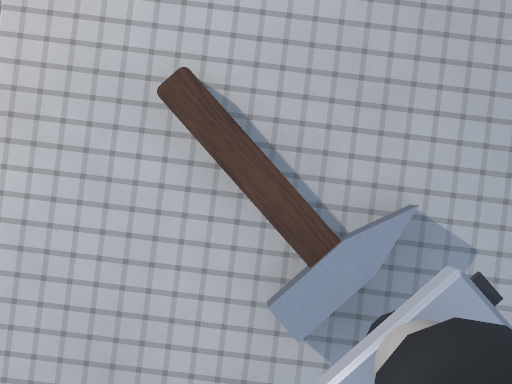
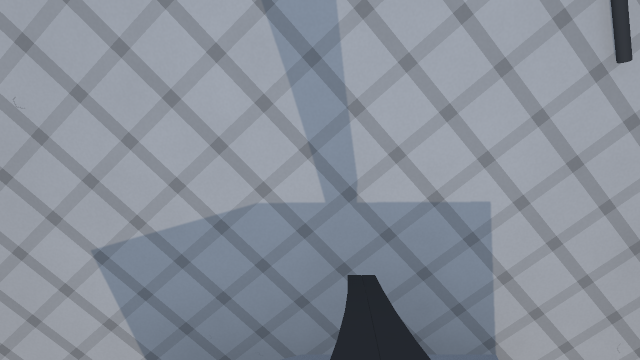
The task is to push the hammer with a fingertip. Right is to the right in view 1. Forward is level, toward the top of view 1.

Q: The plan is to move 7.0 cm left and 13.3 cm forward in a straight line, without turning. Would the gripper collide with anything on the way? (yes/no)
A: yes
